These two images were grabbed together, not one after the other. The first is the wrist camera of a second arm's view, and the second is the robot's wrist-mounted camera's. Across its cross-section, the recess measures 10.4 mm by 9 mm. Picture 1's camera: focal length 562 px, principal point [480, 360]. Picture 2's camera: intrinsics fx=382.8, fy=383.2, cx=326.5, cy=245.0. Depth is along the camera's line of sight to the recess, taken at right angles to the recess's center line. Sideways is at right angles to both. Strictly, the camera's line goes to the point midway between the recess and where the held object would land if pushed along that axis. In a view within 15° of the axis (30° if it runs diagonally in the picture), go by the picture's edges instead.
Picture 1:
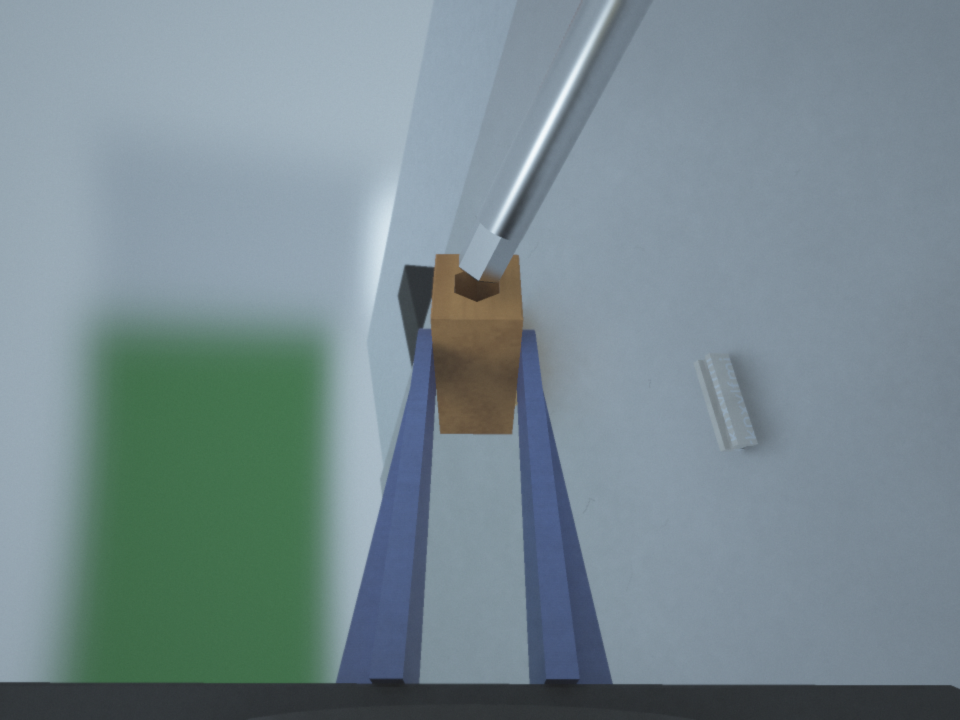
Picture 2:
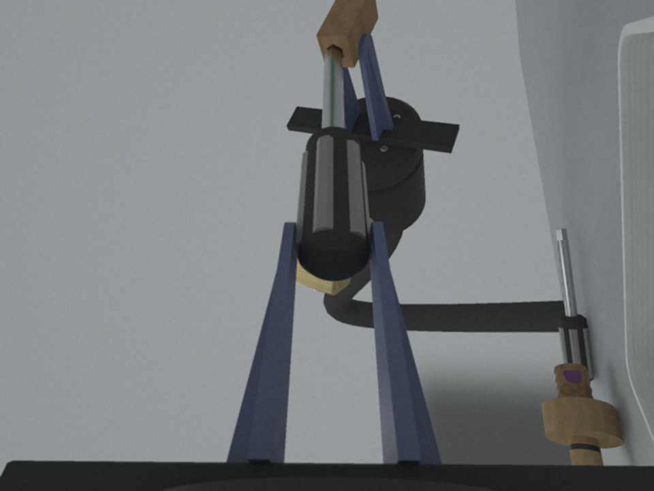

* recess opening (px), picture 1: [477, 283]
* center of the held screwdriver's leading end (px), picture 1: [477, 271]
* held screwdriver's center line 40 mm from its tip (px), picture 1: [585, 61]
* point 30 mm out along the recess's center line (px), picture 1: [478, 141]
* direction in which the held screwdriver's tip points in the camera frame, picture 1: [-0.43, 0.74, 0.52]
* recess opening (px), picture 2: [335, 52]
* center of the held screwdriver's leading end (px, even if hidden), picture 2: [333, 56]
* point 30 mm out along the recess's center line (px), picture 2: [313, 94]
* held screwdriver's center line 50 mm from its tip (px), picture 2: [333, 107]
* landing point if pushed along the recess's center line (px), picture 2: [335, 52]
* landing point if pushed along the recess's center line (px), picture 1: [477, 283]

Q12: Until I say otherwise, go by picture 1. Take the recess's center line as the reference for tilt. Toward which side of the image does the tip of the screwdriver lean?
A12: Left

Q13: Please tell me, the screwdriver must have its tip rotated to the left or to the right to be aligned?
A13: To the right.

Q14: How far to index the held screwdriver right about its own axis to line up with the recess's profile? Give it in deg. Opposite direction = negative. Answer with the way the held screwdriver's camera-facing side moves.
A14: 2

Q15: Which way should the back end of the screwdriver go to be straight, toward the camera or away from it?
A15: Toward the camera, by 14°.

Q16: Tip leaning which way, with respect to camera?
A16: Toward the camera.

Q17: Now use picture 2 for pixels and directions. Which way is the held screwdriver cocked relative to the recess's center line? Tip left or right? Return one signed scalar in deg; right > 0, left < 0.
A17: -12

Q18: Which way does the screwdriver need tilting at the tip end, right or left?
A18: Right

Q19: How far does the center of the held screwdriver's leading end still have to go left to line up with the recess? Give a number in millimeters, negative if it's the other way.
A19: 0.0

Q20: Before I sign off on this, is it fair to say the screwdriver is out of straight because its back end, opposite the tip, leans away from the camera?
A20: No

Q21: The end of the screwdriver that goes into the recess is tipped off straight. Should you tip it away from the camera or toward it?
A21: toward
